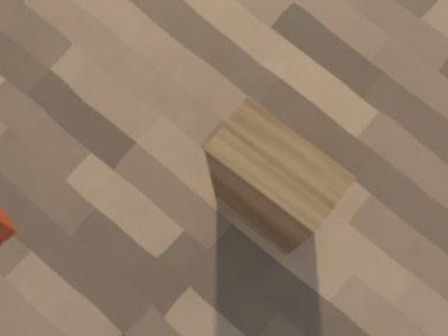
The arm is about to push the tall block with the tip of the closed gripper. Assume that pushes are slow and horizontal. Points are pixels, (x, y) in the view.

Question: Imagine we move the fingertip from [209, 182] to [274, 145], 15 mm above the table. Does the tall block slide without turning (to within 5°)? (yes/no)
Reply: no

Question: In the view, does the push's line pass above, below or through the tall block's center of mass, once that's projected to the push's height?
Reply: Above it

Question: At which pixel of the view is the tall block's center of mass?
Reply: [270, 192]

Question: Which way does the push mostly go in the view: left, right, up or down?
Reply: right
